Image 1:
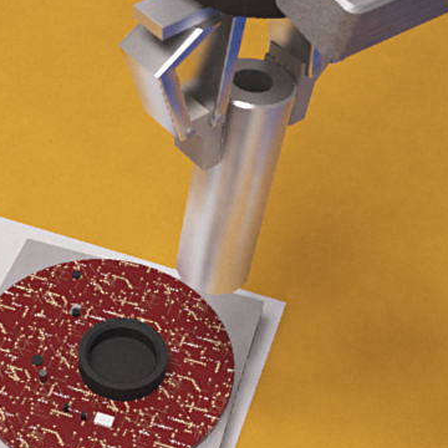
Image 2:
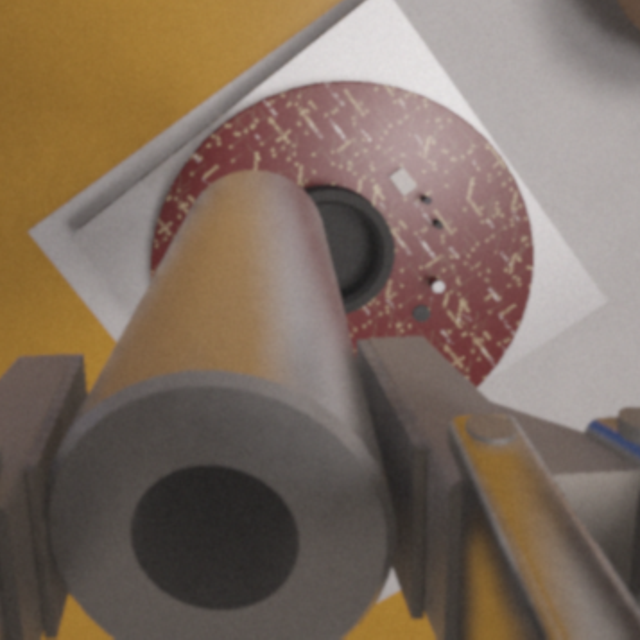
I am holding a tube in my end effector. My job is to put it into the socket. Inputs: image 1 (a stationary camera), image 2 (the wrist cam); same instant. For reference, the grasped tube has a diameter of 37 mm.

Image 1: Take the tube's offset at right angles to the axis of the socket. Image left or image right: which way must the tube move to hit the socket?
Image left
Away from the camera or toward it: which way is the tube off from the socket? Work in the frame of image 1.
toward
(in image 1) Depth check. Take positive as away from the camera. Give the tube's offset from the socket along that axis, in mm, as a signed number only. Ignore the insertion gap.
-2
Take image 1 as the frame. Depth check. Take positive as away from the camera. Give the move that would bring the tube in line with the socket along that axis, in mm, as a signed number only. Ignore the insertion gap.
+2
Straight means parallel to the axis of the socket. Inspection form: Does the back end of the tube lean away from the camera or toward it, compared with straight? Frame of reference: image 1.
The back end leans 2.8° away from the camera.
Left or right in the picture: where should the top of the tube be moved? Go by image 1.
Left
